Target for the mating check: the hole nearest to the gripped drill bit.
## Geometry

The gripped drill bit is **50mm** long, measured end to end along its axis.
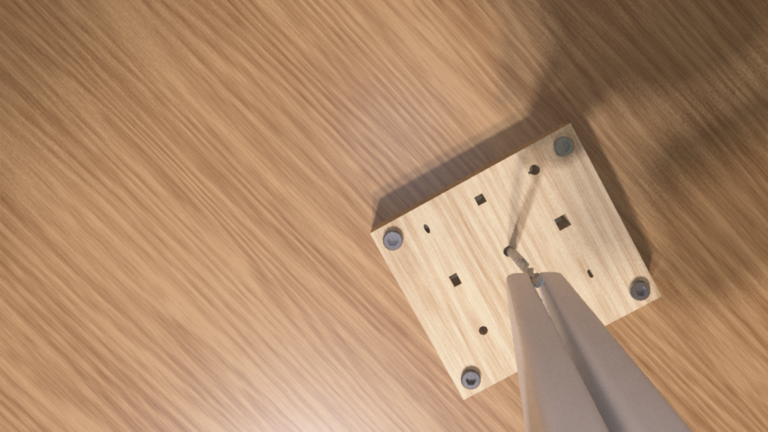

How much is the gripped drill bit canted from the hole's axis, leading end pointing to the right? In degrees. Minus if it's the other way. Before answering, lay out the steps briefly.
Leading end at [511, 251]
50 mm back along its center line: [539, 283]
If it were straight, that would be at [543, 283]
The difference has a component of 3.7 px to the left
At about 3.97 px/mm, that's 3.7 / 3.97 = 0.9 mm
Its tail end leans asin(0.9 / 50) = 1° that way, so its leading end points to the right
Final answer: 1

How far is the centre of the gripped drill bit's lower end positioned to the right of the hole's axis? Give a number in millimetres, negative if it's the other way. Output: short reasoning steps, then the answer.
Leading end at [511, 251], hole at [508, 251]
Gap along the axis ≈ 0.2 mm
Pushed straight in, it lands at [511, 251]
Its miss has a component of 2.4 px to the right
Scale that way ≈ 3.08 px/mm
Offset = 2.4 / 3.08 = 0.8 mm
Final answer: 0.8

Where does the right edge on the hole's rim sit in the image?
[513, 251]

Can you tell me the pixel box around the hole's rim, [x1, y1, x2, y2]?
[503, 246, 513, 256]

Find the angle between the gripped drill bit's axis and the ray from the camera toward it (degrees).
12°

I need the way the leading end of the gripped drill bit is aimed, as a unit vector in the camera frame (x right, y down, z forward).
[0.04, -0.11, 0.99]
